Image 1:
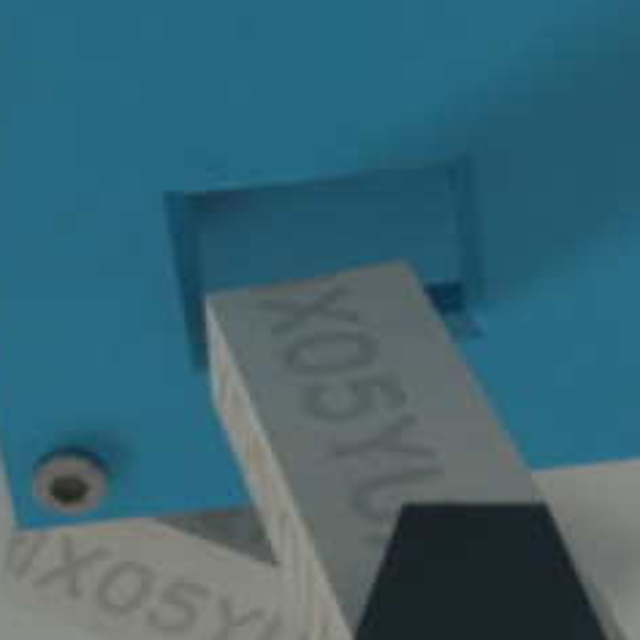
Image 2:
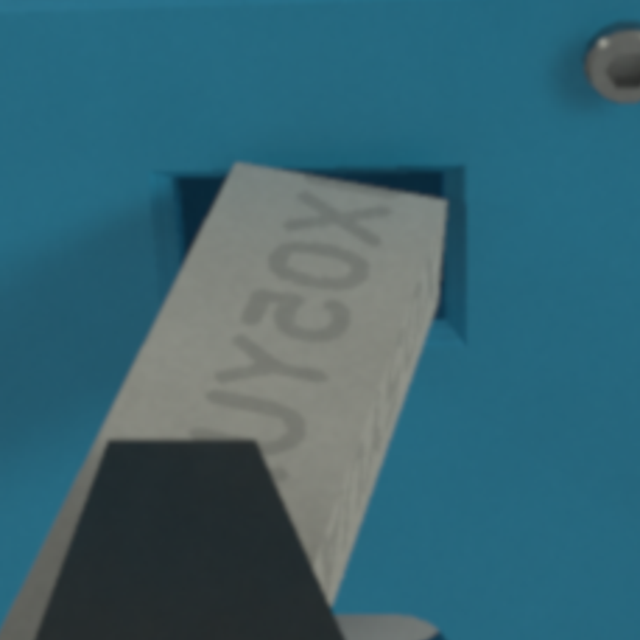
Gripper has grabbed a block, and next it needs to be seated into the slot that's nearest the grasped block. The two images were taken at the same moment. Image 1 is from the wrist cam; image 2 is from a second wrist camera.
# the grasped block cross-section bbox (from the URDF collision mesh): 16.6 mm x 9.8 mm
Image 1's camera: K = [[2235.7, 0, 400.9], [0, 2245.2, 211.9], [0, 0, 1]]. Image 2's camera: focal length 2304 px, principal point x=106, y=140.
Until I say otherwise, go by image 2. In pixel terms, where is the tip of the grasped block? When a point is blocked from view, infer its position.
x=337, y=231

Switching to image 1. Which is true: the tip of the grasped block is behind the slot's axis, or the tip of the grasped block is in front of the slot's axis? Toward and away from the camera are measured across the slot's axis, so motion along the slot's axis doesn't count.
behind

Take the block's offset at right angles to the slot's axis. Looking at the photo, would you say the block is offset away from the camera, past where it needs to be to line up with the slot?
Yes

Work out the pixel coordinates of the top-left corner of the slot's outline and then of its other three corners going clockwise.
x=185, y=204, x=453, y=173, x=467, y=323, x=210, y=353

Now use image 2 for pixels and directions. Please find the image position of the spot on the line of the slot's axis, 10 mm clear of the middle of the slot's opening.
x=307, y=339

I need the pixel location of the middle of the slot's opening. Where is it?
x=310, y=261

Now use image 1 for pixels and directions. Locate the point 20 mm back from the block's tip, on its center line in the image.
x=379, y=472

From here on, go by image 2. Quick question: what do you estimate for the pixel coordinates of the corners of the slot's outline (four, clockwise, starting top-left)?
x=170, y=189, x=444, y=183, x=446, y=332, x=183, y=335

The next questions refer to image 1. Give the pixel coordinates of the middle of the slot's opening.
x=329, y=265

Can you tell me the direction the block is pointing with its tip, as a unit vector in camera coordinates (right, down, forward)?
[-0.30, -0.49, 0.82]

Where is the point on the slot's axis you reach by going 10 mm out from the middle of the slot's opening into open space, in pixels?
x=335, y=337

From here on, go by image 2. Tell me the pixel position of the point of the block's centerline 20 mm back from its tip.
x=269, y=392

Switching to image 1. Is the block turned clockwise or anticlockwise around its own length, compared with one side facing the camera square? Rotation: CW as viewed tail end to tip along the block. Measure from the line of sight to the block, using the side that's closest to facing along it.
clockwise

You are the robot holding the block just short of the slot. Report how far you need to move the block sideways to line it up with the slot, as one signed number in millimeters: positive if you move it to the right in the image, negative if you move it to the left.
+2 mm

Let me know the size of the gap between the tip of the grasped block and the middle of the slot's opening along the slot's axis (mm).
2 mm

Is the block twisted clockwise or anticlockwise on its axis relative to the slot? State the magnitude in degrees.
clockwise, 5°

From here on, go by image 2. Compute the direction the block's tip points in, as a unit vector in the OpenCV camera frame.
[0.32, -0.54, 0.78]

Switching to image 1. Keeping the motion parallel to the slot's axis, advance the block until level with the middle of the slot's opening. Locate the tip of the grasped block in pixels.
x=307, y=312

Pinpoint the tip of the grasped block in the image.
x=308, y=327

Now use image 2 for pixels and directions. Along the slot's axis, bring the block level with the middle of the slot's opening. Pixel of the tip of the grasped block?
x=337, y=216

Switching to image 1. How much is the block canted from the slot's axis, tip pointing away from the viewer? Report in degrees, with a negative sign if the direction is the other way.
1

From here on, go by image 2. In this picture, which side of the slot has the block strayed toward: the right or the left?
It has strayed toward the right.

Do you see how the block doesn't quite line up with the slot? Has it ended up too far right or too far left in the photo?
It's ended up too far right.
